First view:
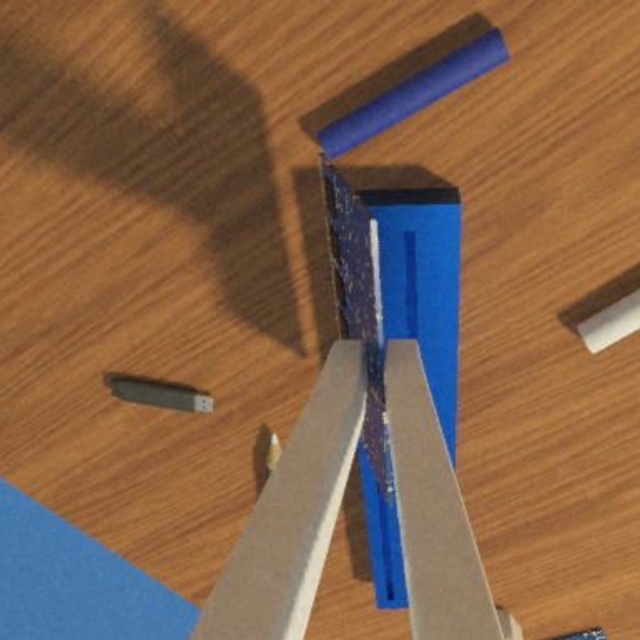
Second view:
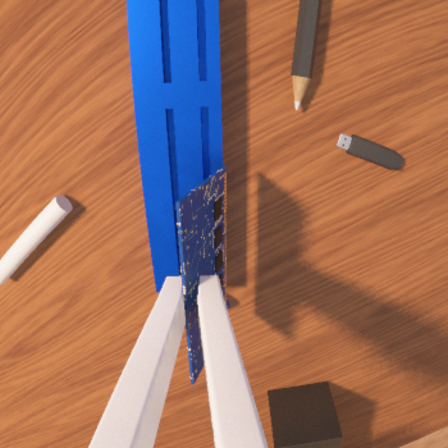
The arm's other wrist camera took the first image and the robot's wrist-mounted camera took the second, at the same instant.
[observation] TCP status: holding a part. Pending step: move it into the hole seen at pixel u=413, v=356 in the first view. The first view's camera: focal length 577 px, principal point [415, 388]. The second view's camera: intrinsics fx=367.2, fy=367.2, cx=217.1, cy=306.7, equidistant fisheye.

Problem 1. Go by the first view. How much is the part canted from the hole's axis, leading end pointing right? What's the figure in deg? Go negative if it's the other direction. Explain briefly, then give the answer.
Leading end at [336, 299]
50 mm back along its center line: [380, 384]
If it were straight, that would be at [317, 389]
The difference has a component of 62.2 px right
At about 3.73 px/mm, that's 62.2 / 3.73 = 16.7 mm
Its rear end leans asin(16.7 / 50) = 20° that way, so its leading end points left
Final answer: -20

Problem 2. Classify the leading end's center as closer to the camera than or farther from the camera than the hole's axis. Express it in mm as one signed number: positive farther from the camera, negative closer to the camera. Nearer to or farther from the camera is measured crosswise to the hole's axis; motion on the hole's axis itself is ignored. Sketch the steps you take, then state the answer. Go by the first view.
The first view: leading end at [336, 299], hole at [413, 356]
The second view: leading end at [225, 252], hole at [176, 201]
Let g be the gap along the axis, d the offset away from the first view's camera, and s the offset to the right in the first view
s ≈ -28.8 mm
In the first view it looks -19.1 mm out along the axis: 0.56 g + 0.82 d + 0.1 s = -19.1
In the second view it looks 19.3 mm out along the axis: 0.37 g - 0.92 d + 0.17 s = 19.3
Solving: g = 6.0 mm, d = -23.9 mm
Final answer: -23.9
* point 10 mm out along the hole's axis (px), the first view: [413, 371]
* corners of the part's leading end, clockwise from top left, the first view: [318, 161], [324, 161], [350, 402], [346, 403]
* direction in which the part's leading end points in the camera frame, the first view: [-0.34, -0.58, 0.74]
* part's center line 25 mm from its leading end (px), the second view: [209, 275]
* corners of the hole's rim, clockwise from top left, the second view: [165, 110], [172, 110], [185, 278], [179, 278]
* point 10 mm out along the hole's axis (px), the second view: [174, 208]
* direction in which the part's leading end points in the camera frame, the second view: [0.33, -0.56, 0.76]
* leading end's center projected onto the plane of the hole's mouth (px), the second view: [225, 247]
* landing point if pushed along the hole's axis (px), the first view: [338, 290]
